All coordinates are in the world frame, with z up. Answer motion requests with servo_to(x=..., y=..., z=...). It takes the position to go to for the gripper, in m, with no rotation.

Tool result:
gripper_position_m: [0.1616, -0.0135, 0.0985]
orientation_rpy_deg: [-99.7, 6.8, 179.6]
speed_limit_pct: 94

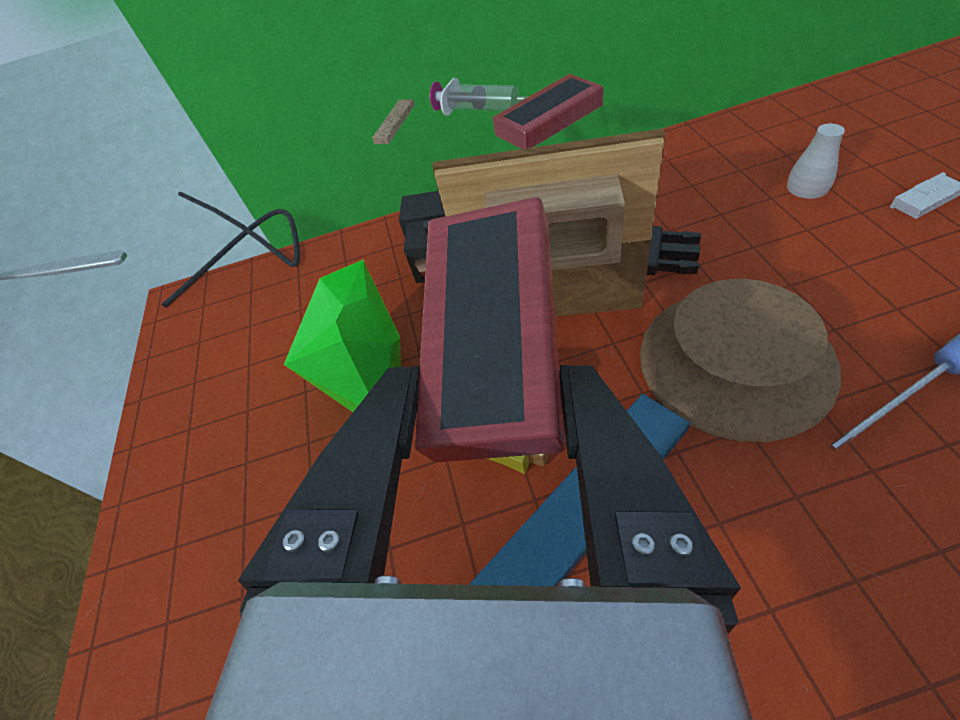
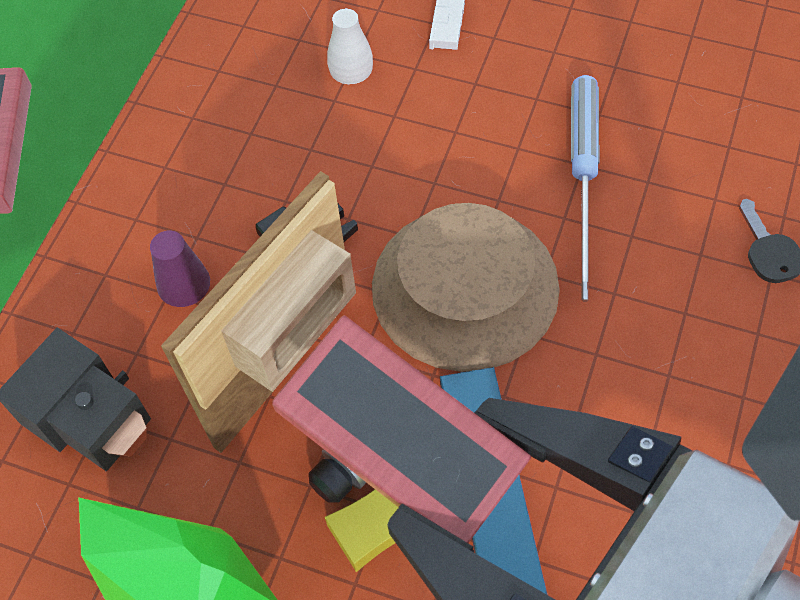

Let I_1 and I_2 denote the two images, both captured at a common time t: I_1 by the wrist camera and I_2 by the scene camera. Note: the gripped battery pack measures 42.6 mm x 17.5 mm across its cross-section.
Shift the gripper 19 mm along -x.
servo_to(x=0.1426, y=-0.0135, z=0.0985)
